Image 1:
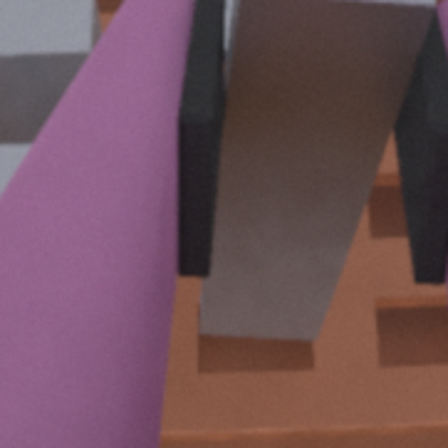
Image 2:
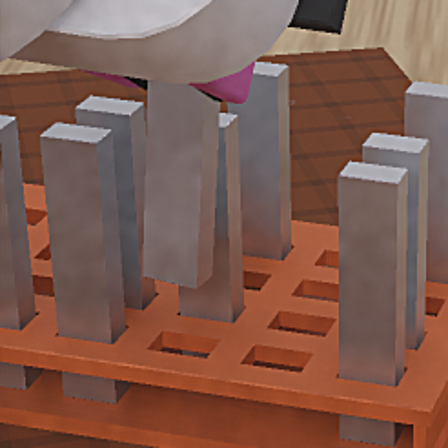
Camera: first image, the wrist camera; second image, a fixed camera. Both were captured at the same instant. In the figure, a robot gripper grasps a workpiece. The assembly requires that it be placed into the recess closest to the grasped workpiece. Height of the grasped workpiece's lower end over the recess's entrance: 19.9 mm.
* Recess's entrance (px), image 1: (255,336)
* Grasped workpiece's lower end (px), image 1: (259,304)
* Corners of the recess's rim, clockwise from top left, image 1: (197,302), (310,299), (314,370), (198,373)
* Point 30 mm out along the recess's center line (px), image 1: (259,260)
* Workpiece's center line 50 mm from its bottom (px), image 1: (306,95)
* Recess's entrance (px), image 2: (184,344)
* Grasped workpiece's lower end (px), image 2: (177,276)
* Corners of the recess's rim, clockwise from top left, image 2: (162,330), (221,339), (206,358), (146,349)
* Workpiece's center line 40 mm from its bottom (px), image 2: (183,121)
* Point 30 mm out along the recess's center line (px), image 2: (178,235)
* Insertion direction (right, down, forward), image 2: [-0.06, 0.88, 0.46]
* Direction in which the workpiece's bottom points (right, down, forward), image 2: [-0.14, 0.90, 0.42]
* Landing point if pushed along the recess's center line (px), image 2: (181,348)
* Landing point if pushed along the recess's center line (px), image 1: (256,350)
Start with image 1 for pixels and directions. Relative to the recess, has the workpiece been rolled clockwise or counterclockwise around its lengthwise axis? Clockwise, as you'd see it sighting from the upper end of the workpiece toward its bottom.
Clockwise
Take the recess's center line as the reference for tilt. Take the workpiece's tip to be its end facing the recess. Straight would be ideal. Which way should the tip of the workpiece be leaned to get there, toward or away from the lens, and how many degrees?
Away from the lens, 3°
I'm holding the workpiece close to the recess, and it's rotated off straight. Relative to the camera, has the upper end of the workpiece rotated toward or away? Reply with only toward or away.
away
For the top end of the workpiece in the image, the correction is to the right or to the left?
left
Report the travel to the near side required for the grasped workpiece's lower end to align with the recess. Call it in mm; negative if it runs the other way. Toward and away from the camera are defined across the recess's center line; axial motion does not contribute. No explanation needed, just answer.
-1.9
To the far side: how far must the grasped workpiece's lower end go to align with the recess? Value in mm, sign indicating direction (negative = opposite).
1.9
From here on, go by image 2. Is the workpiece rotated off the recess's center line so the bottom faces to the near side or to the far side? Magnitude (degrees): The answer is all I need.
Near side, 1°
